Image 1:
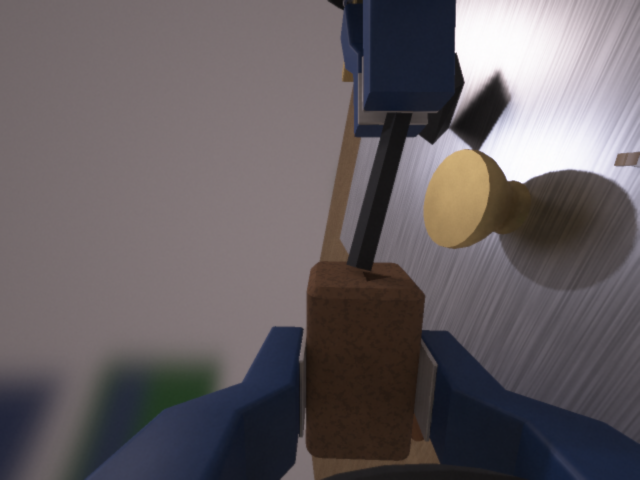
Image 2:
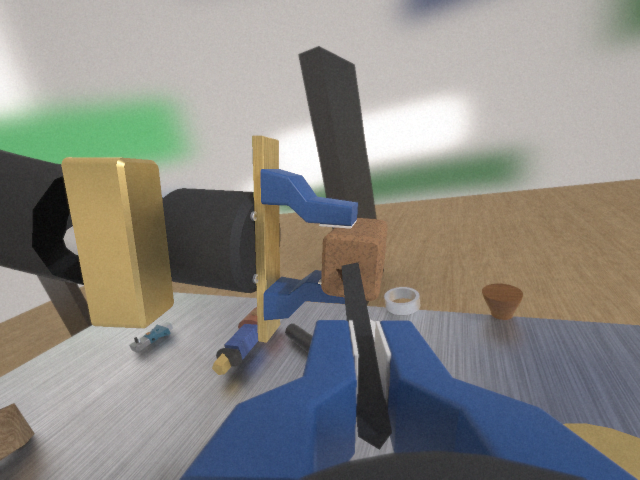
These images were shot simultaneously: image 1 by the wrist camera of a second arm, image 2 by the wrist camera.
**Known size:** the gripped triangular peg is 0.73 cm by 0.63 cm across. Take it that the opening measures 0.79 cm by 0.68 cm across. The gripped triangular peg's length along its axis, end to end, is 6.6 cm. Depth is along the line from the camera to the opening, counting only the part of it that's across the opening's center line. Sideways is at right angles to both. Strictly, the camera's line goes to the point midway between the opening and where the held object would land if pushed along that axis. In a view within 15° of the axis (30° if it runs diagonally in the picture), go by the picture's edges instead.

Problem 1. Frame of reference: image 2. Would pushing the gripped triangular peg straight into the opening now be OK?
Not yet. Swing the gripped triangular peg's back end 19 degrees to the left and 8 degrees nearer to the camera, pivoting on its tip. Roll it 14 degrees clockwise, as seen from its back end. Shift the gripped triangular peg 1.0 mm to the left and 4.8 mm further from the camera. Then slide it straight in.
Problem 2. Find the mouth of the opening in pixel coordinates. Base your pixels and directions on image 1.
(373, 276)
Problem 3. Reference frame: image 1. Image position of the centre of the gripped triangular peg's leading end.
(357, 267)
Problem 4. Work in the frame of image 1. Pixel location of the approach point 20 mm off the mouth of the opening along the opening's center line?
(378, 200)
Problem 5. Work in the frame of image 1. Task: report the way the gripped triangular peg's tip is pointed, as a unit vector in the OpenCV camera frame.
[-0.26, 0.96, -0.05]
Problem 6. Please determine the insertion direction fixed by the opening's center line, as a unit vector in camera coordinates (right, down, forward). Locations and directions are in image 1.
[-0.02, 0.98, 0.20]
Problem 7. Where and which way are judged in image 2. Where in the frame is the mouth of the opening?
(344, 275)
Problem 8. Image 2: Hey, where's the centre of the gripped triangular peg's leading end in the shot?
(350, 268)
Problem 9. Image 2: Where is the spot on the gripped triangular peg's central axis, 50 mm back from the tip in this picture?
(366, 373)
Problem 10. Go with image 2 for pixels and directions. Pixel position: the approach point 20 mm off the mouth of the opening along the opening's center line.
(334, 293)
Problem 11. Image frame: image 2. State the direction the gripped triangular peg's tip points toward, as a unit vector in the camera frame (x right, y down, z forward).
[0.01, -0.47, 0.88]
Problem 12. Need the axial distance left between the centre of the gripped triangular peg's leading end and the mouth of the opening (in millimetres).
1.3 mm
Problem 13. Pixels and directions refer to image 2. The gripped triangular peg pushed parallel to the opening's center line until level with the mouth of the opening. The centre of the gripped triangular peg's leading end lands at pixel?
(351, 266)
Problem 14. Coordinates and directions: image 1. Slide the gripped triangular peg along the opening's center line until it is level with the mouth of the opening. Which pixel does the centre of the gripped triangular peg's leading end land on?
(357, 272)
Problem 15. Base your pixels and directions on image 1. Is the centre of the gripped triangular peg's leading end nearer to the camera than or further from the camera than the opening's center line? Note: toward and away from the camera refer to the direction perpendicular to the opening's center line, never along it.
further
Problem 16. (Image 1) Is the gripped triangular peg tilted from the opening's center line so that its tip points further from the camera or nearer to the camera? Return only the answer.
nearer
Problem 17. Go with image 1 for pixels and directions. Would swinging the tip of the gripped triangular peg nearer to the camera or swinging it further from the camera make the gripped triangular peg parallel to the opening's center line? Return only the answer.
further
